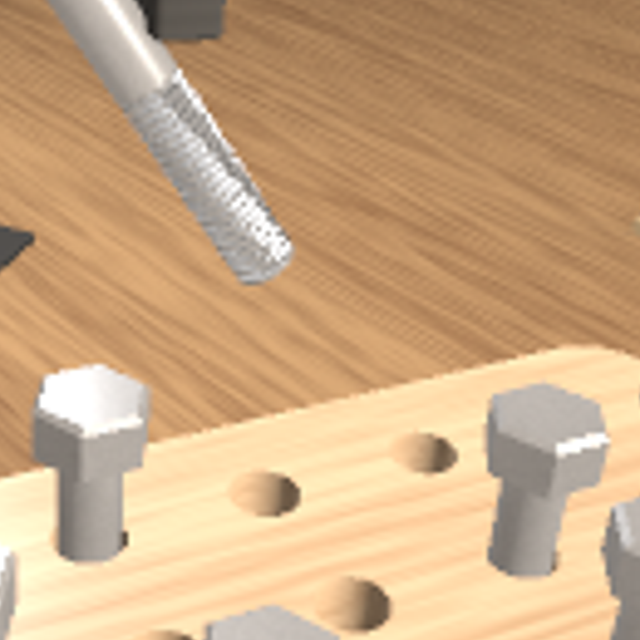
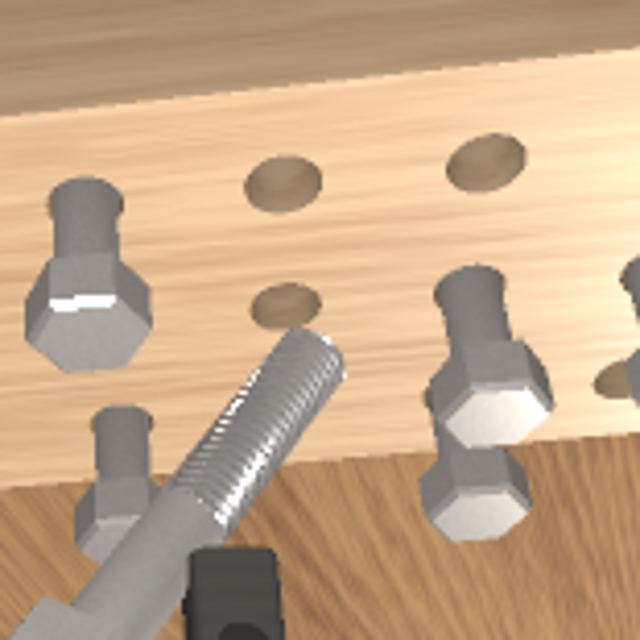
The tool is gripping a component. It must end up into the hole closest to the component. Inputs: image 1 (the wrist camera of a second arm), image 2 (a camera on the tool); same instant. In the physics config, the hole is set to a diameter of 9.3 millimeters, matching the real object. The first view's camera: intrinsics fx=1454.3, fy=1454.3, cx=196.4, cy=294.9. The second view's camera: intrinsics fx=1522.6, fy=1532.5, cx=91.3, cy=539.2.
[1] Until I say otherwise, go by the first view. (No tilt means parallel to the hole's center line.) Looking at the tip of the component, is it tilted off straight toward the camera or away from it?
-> Away
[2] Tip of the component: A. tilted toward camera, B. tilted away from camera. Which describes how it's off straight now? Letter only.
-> B
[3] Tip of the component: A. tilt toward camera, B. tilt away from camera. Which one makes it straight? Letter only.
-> A
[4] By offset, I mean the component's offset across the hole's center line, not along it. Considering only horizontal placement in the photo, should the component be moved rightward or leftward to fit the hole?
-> It should be moved rightward.
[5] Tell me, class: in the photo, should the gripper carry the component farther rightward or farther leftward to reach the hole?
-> It should carry it farther rightward.
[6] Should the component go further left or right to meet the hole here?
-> right
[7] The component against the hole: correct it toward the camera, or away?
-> toward the camera
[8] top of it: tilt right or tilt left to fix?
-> right
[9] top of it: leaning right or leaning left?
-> left
